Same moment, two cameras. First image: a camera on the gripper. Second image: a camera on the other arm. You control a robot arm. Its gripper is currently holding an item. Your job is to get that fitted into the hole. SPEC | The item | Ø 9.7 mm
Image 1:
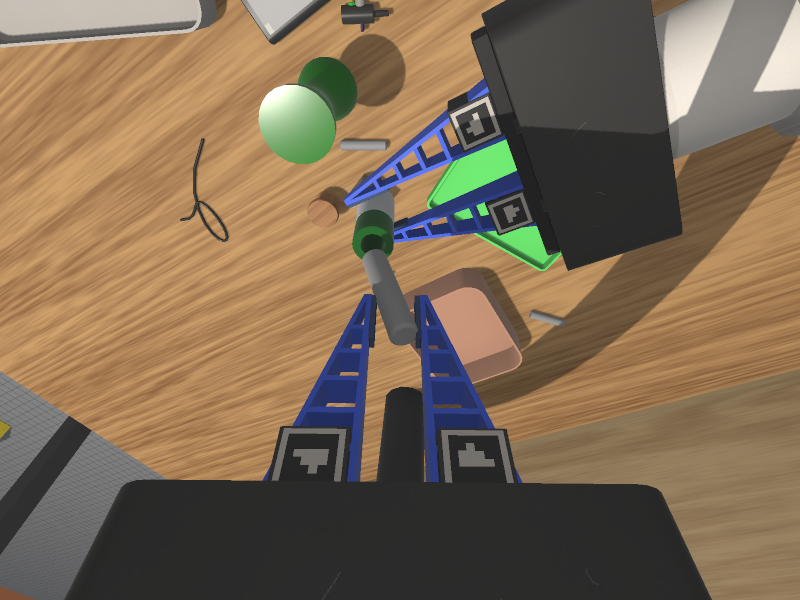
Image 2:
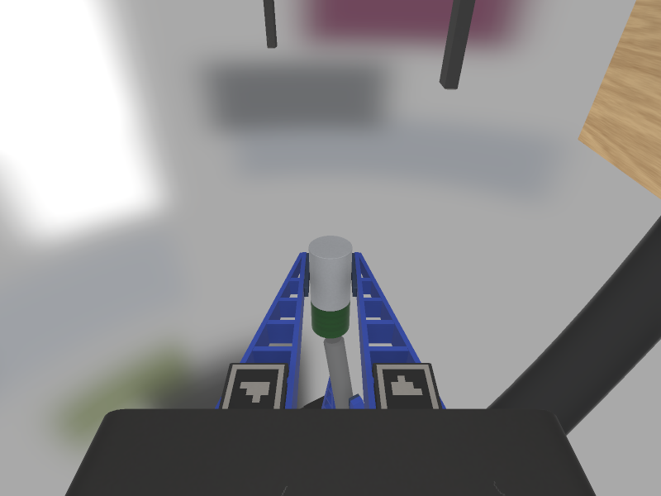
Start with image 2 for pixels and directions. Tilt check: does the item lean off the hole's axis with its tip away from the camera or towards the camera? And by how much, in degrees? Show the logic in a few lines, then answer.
Tip at (333, 338)
30 mm back along its center line: (342, 389)
If it were straight, that would be at (333, 380)
The difference has a component of 10.5 px towards the camera
At about 1.7 px/mm, that's 10.5 / 1.7 = 6.2 mm
Its tail end leans asin(6.2 / 30) = 12° that way, so its tip points away from the camera
So: away, 12 degrees
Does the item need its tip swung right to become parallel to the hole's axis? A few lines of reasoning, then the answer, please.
Tip at (333, 338)
30 mm back along its center line: (342, 389)
If it were straight, that would be at (333, 380)
The difference has a component of 9.0 px right
At about 1.99 px/mm, that's 9.0 / 1.99 = 4.5 mm
Its tail end leans asin(4.5 / 30) = 9° that way, so its tip points left
So: yes
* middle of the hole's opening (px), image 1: (372, 245)
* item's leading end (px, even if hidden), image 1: (373, 258)
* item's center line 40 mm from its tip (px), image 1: (399, 322)
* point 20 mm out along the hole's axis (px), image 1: (370, 271)
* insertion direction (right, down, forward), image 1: [0.00, -0.59, 0.81]
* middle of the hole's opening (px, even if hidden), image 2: (330, 325)
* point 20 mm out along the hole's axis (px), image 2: (330, 355)
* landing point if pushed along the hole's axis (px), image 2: (333, 325)
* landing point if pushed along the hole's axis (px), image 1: (374, 247)
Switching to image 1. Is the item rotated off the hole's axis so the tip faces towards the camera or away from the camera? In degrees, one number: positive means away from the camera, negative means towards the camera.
-1
